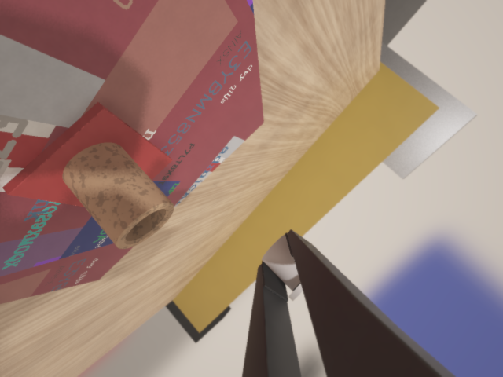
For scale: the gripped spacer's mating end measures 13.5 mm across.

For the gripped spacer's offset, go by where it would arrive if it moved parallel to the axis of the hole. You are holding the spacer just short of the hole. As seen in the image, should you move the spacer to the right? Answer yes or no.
No
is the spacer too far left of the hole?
no
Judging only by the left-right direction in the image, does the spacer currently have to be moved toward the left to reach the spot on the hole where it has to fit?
Yes
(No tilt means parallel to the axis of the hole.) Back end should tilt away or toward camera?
away
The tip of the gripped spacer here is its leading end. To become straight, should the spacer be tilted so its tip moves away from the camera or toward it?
It should be tilted so its tip moves toward the camera.
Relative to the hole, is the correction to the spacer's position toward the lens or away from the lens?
Toward the lens
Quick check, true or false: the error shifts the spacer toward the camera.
False
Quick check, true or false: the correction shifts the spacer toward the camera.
True
